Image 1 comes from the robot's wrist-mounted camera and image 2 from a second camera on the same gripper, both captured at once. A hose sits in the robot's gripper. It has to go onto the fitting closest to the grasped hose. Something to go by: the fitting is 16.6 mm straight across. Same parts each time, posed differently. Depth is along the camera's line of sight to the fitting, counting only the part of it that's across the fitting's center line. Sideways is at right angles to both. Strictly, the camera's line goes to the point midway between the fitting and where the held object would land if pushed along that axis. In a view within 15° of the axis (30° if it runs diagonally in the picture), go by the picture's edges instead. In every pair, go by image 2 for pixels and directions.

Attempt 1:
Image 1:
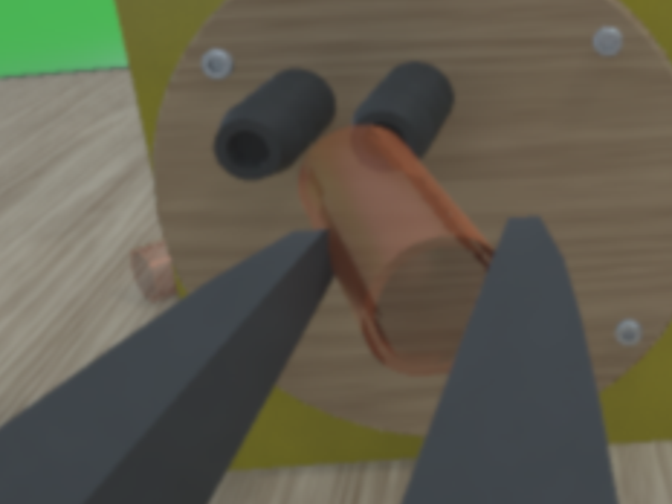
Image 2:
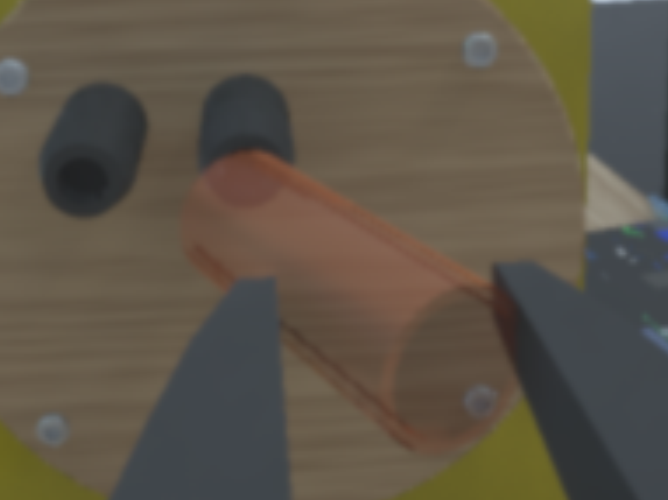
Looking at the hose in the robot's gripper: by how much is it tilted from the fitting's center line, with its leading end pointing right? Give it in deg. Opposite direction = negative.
-27.0

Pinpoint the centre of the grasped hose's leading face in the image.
(240, 216)

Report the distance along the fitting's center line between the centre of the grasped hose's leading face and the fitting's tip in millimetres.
15 mm

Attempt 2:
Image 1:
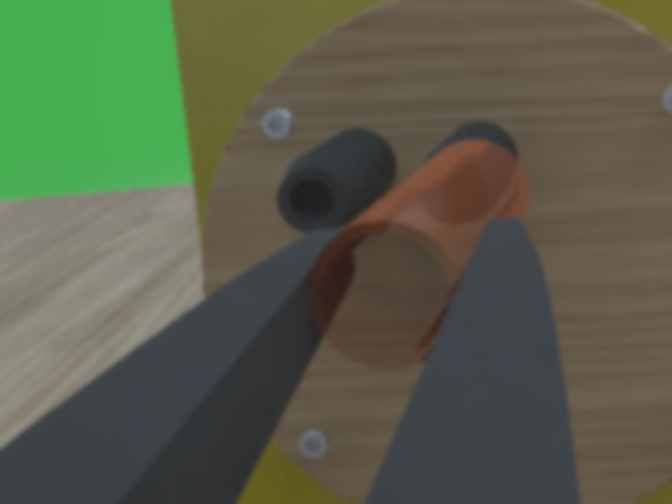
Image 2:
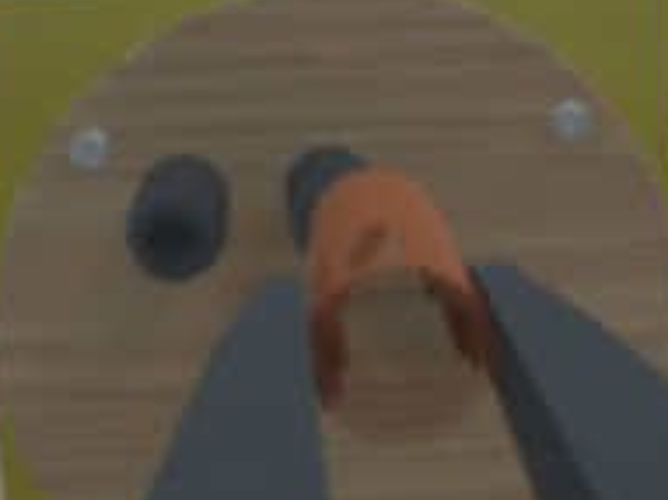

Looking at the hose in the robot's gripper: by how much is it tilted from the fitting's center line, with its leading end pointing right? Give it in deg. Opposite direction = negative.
3.0

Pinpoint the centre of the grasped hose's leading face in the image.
(374, 233)

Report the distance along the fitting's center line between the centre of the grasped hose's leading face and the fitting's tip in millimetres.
2 mm
